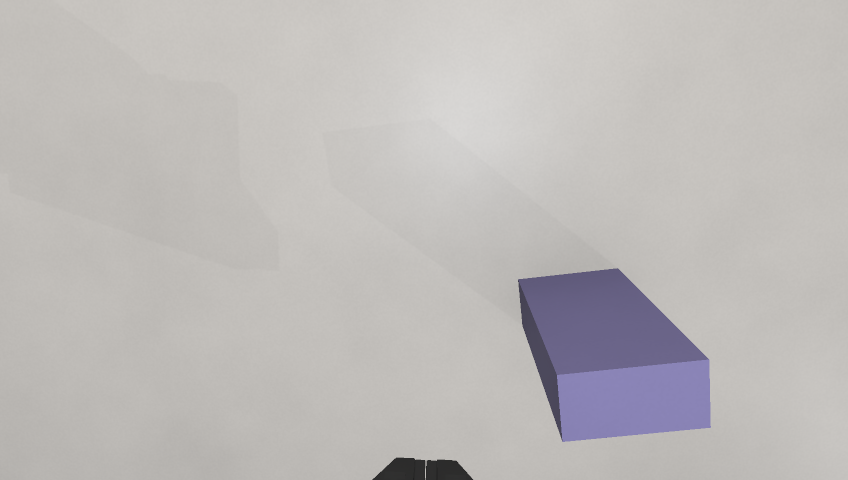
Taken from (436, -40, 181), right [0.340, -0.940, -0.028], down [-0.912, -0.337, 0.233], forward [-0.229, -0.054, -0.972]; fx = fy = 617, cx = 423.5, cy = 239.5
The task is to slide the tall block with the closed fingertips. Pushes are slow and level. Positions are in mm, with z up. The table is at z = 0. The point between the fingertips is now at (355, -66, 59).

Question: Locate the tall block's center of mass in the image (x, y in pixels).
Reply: (595, 338)

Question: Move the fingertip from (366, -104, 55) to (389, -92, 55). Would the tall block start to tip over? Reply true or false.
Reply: true
